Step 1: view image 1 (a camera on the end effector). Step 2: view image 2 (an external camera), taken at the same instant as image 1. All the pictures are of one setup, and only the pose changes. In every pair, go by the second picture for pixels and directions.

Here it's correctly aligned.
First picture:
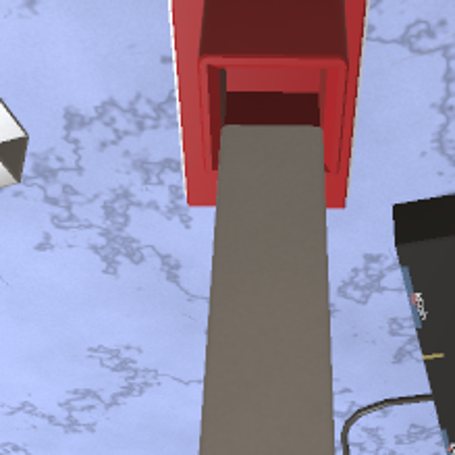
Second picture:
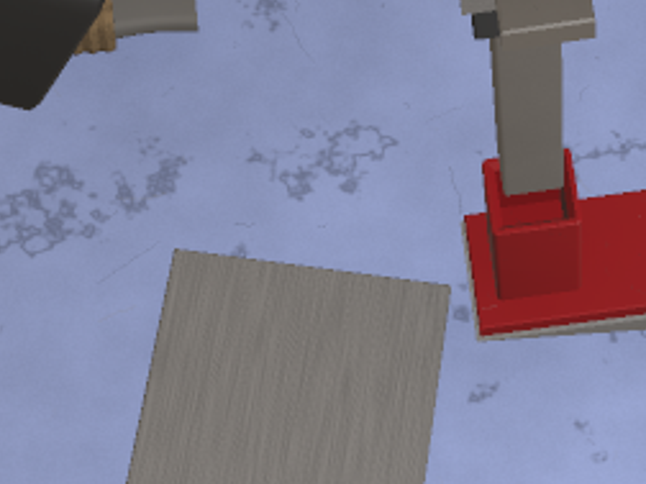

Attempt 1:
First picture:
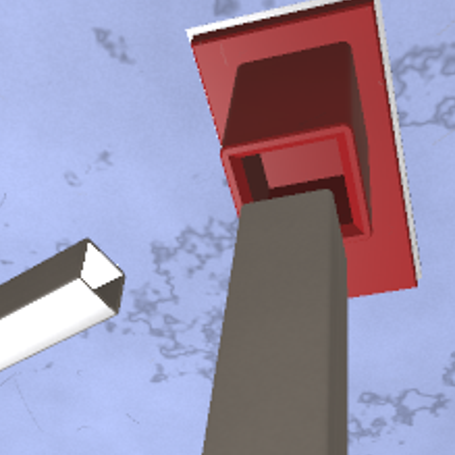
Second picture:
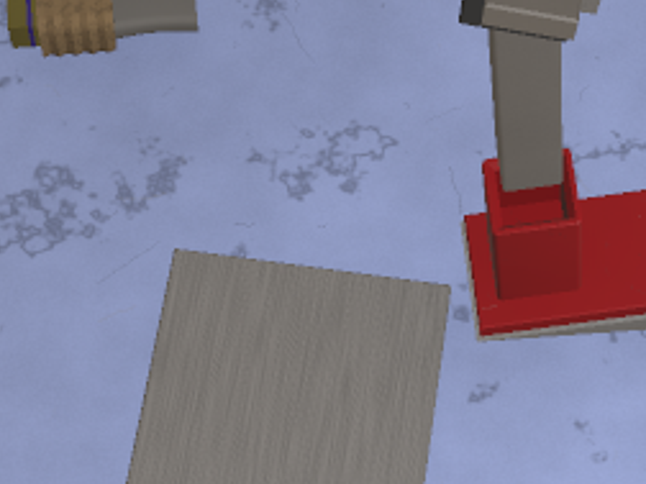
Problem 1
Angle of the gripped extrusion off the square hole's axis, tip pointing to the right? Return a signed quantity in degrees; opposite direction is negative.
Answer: 0.0
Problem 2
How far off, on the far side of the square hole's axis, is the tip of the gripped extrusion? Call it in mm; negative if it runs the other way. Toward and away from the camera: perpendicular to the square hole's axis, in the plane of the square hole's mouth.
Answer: 0.0
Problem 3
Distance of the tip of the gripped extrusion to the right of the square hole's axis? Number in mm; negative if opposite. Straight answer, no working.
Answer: -0.2
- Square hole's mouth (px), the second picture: [531, 190]

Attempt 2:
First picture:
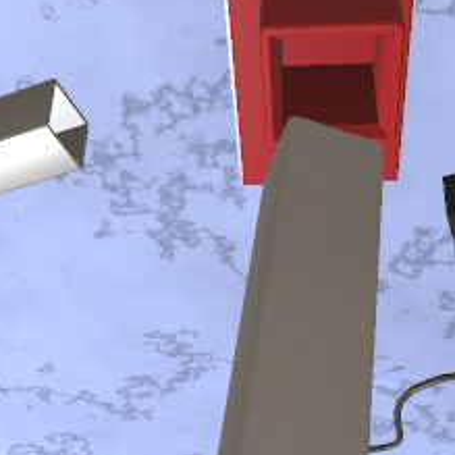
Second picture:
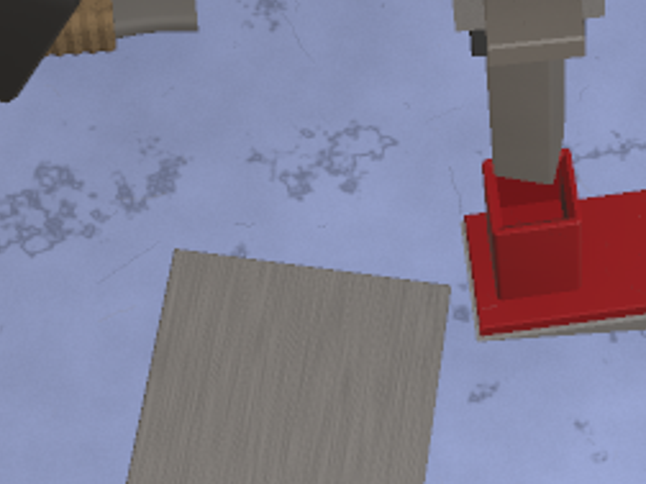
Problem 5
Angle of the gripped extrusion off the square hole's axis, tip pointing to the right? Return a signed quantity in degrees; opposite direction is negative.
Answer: -0.3
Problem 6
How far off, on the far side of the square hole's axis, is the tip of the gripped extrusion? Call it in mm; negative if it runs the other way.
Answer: -2.0
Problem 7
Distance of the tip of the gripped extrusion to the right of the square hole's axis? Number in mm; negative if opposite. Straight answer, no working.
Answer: -0.2
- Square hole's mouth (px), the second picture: [531, 190]

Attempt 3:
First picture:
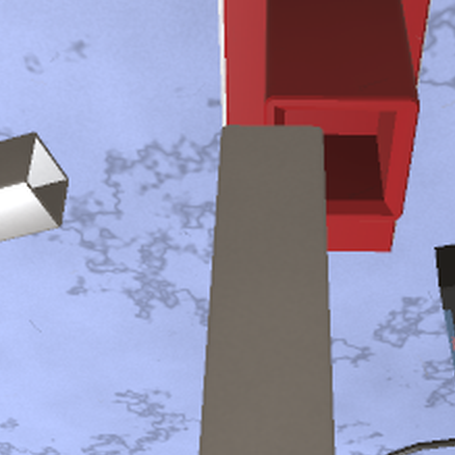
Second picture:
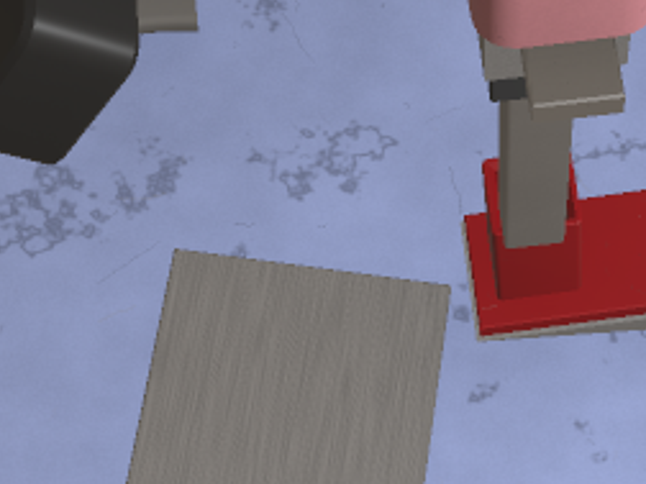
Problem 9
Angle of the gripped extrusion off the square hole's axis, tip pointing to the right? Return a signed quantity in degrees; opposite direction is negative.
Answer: -2.6
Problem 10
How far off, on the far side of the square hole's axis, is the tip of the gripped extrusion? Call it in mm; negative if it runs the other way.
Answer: -10.4
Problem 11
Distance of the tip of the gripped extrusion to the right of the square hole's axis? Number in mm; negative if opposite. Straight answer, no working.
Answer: -0.4
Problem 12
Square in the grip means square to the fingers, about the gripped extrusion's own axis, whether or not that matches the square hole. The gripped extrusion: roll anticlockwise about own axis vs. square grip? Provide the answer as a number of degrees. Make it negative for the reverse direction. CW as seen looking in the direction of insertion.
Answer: 0.0
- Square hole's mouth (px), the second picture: [531, 190]

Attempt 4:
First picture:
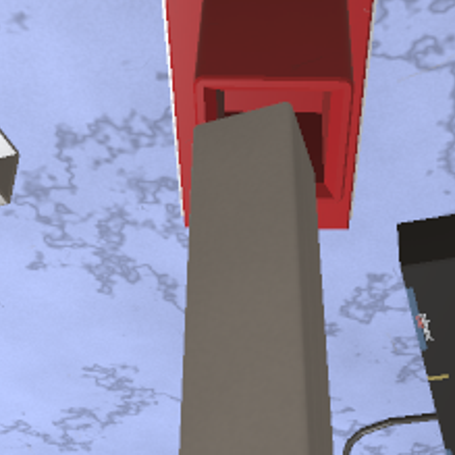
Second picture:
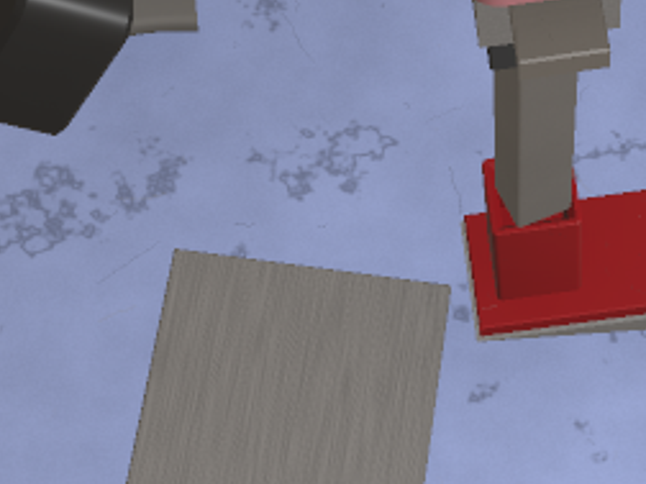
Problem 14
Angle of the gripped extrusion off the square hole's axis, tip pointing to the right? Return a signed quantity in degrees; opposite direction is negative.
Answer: -2.0
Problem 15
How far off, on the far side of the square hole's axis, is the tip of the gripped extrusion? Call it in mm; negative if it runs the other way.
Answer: -2.5
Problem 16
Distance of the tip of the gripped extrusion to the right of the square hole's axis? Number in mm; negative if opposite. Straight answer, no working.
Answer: +0.3
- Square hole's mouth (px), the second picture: [531, 190]

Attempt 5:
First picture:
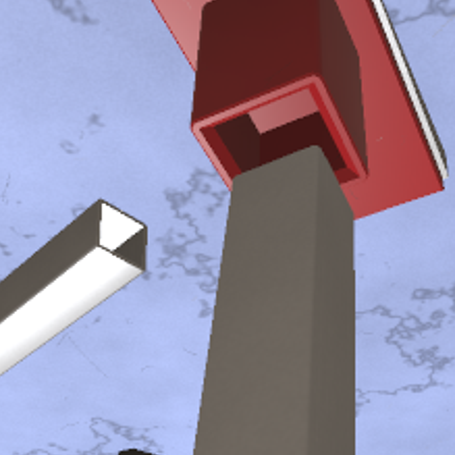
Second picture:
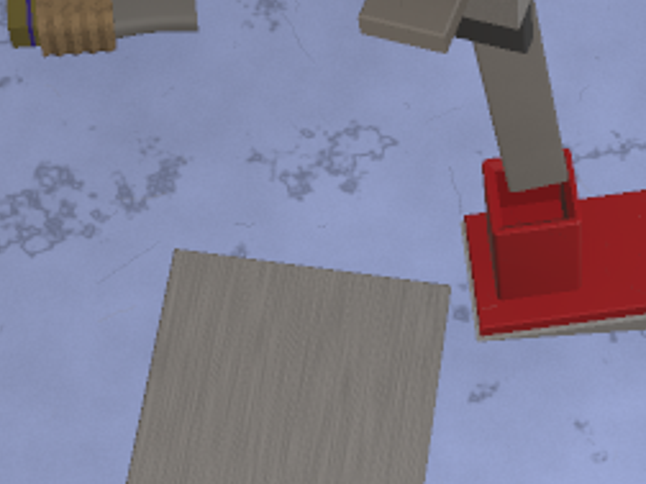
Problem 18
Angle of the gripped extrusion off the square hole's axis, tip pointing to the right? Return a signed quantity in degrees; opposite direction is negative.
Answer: +5.3
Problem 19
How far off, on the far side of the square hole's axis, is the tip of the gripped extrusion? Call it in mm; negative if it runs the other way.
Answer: +1.8
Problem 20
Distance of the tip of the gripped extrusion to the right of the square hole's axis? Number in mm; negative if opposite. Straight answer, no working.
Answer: +1.1
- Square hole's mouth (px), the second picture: [531, 190]
